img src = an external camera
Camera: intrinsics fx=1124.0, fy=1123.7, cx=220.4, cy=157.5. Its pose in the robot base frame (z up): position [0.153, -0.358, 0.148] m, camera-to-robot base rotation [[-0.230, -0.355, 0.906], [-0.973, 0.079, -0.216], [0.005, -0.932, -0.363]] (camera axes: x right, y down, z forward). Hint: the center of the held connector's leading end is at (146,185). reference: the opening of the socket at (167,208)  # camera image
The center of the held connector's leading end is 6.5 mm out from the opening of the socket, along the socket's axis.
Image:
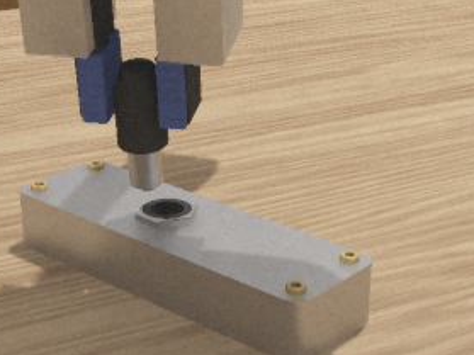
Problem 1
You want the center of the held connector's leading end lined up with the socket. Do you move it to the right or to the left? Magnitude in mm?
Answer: Right, 5.6 mm
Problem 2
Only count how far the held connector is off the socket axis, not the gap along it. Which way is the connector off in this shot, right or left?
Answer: It's off to the left.
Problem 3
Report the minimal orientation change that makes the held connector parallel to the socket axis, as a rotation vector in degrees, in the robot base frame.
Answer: [4, 8, 0]
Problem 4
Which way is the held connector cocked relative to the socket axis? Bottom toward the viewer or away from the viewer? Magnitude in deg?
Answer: Away, 9°
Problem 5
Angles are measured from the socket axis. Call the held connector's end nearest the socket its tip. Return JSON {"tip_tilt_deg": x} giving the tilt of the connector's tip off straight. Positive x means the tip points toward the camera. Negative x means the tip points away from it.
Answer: {"tip_tilt_deg": -9}
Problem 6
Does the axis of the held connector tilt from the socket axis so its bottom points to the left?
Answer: No
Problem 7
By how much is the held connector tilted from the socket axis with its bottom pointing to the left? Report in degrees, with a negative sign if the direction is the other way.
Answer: -3
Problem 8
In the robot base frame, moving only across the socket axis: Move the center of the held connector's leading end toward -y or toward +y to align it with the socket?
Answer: -y
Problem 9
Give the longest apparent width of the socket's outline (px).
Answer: 34 px
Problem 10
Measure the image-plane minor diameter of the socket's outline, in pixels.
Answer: 14 px
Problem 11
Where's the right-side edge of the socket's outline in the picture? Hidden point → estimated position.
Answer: (184,208)
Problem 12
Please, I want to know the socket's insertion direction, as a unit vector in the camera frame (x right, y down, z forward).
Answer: [0.00, 0.93, 0.36]
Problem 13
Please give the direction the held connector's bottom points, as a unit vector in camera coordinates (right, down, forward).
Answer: [0.04, 0.87, 0.50]
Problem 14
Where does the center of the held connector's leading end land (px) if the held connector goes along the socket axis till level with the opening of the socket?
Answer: (147,206)
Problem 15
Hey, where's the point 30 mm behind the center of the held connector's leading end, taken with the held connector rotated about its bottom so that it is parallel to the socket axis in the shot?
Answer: (144,82)
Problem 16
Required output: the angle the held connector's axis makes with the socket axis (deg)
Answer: 9°
